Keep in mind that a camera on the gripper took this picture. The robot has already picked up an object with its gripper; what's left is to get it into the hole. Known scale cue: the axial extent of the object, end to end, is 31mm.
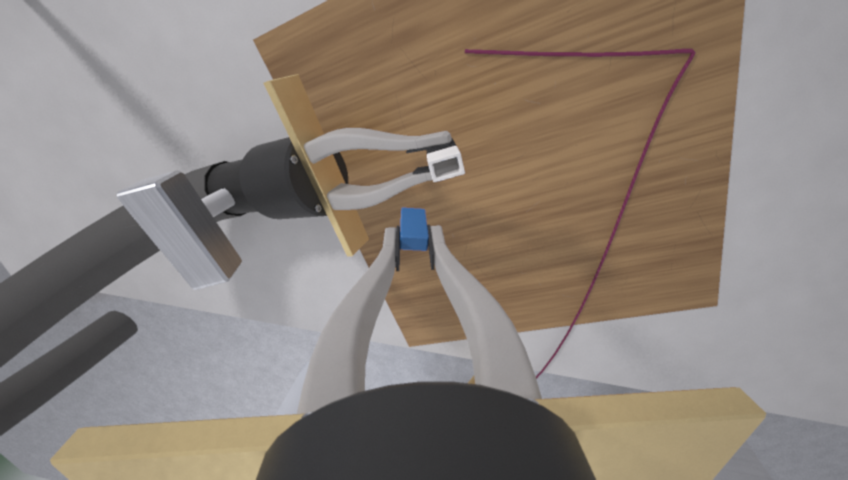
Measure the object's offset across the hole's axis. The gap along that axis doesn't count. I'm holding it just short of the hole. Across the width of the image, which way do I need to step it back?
To the right.

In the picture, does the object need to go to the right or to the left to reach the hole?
It needs to go to the right.

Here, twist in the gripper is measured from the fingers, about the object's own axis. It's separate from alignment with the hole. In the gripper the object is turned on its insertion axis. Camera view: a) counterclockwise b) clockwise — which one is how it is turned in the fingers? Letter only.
b

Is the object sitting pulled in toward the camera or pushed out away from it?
Pushed out away from the camera, 20.7 mm.

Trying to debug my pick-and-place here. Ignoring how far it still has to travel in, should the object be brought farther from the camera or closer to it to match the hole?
Closer

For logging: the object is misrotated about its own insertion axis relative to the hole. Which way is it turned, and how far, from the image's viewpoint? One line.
clockwise 21.2 degrees
